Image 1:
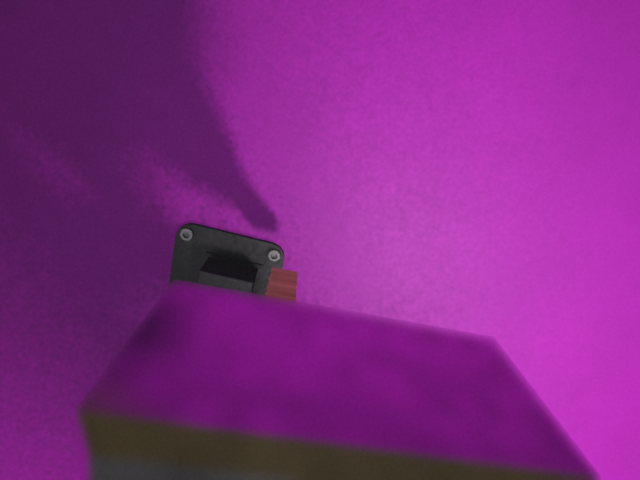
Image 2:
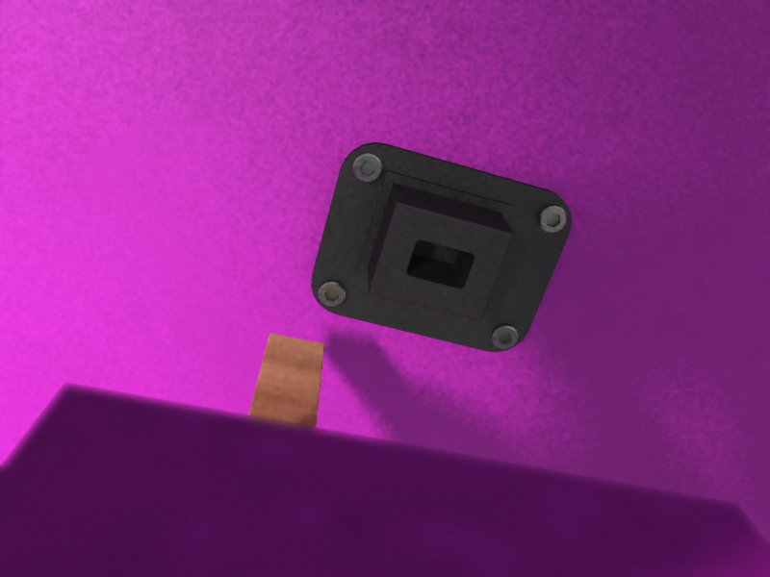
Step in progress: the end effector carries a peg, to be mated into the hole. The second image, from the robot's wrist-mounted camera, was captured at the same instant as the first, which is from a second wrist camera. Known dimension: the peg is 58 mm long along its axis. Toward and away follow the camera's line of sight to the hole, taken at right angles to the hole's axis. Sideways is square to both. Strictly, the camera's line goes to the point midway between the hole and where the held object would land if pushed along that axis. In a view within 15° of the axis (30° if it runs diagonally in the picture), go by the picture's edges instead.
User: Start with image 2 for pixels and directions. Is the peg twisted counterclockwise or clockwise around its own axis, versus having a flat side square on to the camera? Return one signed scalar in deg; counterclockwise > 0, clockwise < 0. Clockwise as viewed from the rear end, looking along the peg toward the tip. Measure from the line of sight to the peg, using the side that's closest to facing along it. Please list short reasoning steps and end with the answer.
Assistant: Across its tip, its midline runs from (266, 347) to (321, 358)
Square to the camera, that would run from (266, 348) to (321, 357)
So it's rolled about 2° clockwise
Final answer: -2

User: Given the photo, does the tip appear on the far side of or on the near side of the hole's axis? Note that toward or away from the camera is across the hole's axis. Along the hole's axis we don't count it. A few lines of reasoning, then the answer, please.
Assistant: Image 2: tip at (294, 352), hole at (440, 264)
Image 1: tip at (283, 276), hole at (222, 295)
Let g be the gap along the axis, d the offset away from image 2's camera, and s the offset to the right in image 2
s ≈ -30.1 mm
In image 2 it looks 8.7 mm out along the axis: 0.38 g + 0.89 d + 0.26 s = 8.7
In image 1 it looks -16.9 mm out along the axis: 0.56 g - 0.73 d + 0.4 s = -16.9
Solving: g = 10.0 mm, d = 14.3 mm
Final answer: far side

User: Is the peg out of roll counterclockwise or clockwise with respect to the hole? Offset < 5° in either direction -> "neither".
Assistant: neither
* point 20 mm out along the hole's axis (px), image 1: (210, 321)
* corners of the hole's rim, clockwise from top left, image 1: (210, 285), (237, 291), (234, 306), (207, 300)
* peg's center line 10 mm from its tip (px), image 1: (281, 287)
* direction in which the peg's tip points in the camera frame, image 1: [-0.05, -0.34, 0.94]
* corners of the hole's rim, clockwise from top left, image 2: (416, 238), (476, 254), (463, 289), (405, 274)
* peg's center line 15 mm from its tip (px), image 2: (286, 395)
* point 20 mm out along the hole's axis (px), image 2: (452, 305)
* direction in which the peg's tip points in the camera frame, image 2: [-0.02, -0.43, 0.90]
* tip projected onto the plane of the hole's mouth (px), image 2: (298, 330)
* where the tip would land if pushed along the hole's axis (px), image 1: (285, 266)

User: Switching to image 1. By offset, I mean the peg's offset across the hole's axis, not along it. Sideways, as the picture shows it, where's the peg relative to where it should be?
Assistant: Too far right

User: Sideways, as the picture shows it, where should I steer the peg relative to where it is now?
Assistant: Further left
